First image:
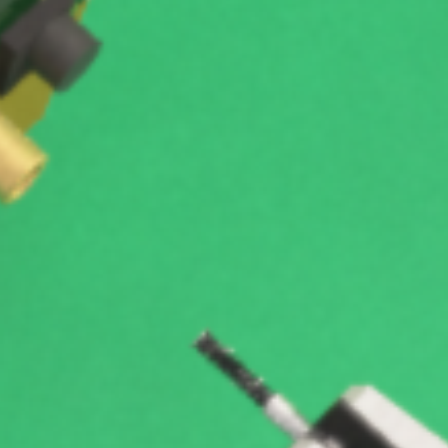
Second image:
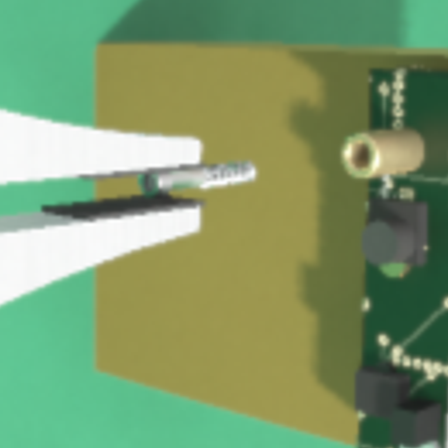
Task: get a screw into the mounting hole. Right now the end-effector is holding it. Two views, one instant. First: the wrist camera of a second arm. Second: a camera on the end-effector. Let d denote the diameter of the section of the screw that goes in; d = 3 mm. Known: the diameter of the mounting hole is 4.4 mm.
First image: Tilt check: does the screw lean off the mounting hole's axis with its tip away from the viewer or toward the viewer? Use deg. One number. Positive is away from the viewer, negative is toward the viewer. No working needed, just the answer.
0
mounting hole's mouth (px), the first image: [26, 181]
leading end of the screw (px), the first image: [199, 337]
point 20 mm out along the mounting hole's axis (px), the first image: [153, 297]
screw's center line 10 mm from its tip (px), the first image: [264, 397]
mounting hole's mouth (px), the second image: [358, 155]
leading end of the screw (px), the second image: [248, 171]
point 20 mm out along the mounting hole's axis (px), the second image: [279, 165]
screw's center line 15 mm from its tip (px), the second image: [176, 179]
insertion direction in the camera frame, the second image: [0.72, -0.02, 0.70]
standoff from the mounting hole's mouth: 27.0 mm
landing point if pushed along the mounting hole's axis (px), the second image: [357, 157]
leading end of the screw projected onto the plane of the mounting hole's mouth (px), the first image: [27, 181]
